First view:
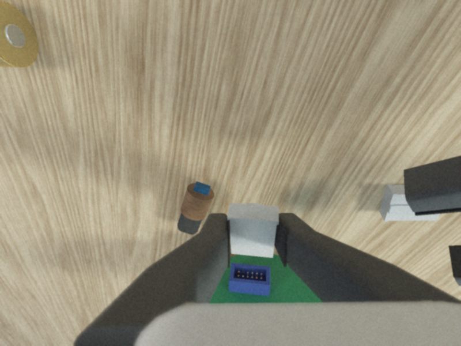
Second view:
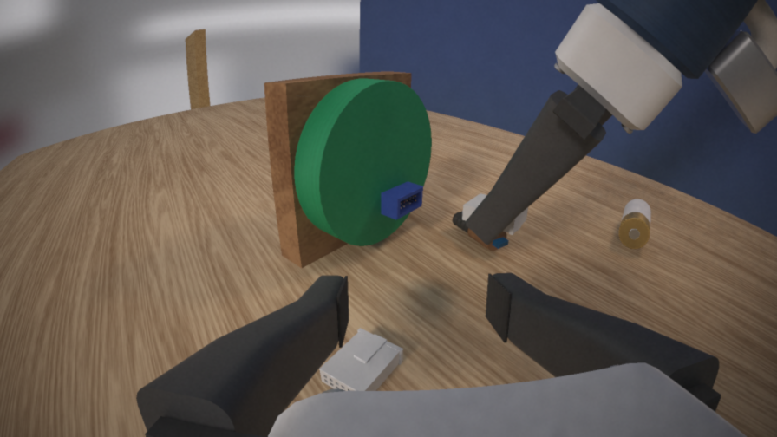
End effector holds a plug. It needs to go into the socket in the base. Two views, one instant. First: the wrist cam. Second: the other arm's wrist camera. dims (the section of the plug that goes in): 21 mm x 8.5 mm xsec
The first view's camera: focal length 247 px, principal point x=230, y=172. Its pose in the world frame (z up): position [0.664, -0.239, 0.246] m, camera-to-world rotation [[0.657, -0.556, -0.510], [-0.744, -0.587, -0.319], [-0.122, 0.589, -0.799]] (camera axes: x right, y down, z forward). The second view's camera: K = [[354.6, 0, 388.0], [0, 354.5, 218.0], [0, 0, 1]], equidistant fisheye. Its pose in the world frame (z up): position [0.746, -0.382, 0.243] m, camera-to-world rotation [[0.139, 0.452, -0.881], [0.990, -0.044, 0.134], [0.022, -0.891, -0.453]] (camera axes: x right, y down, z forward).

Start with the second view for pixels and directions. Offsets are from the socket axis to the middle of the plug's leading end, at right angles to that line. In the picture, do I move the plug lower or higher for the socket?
Move it lower in the picture.
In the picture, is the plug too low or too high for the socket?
It's too high in the picture.
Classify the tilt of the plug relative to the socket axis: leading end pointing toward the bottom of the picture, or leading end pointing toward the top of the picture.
Down
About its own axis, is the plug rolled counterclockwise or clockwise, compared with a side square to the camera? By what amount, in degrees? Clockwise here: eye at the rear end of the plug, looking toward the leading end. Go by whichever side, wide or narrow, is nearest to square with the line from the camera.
Counterclockwise, 23 deg
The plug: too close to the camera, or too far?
Too close
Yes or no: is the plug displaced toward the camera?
Yes
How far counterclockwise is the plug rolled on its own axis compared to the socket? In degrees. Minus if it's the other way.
-1
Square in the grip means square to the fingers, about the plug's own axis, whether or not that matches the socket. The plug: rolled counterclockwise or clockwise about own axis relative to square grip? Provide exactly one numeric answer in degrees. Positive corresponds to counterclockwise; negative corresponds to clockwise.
-8
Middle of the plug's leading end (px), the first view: x=252, y=248
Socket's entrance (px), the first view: x=250, y=273
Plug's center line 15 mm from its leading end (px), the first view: x=252, y=230
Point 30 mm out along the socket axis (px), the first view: x=251, y=244
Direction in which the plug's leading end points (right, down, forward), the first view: [0.04, 0.77, 0.64]
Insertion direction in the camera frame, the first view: [0.01, 0.81, 0.59]
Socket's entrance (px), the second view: x=410, y=202
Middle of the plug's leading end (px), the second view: x=471, y=206
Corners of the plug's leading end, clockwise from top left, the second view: x=463, y=204, x=479, y=193, x=478, y=207, x=461, y=219
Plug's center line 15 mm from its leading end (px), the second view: x=496, y=212
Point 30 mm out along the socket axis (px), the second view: x=452, y=217
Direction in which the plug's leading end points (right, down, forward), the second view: [-0.78, -0.24, 0.57]
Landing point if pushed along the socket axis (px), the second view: x=411, y=186
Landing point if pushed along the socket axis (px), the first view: x=249, y=289
